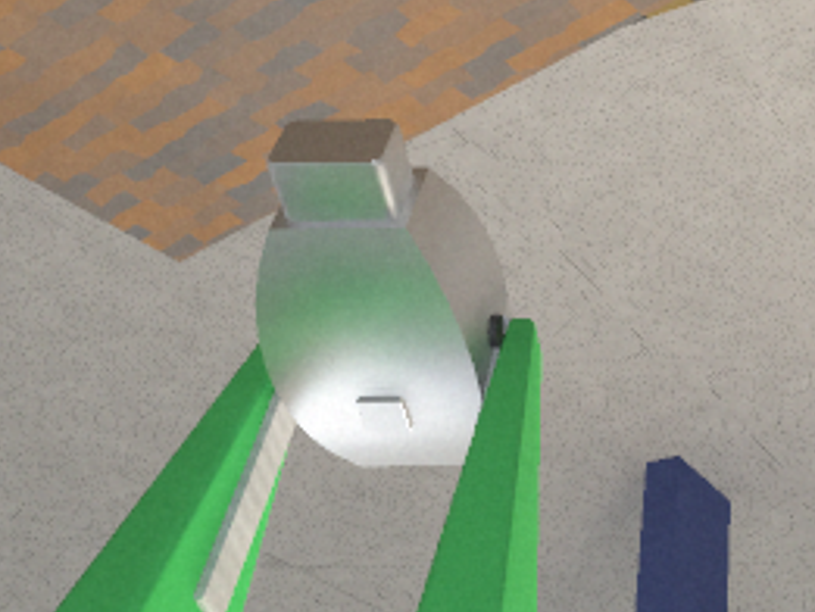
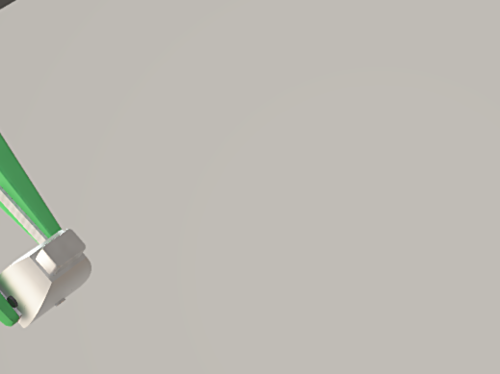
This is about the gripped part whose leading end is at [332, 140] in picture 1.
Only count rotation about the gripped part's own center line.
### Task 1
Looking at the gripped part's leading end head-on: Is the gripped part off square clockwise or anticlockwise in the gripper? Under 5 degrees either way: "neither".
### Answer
neither
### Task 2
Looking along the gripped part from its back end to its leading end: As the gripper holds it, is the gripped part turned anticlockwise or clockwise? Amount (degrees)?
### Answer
0 degrees
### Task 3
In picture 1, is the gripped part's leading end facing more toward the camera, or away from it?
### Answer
Toward
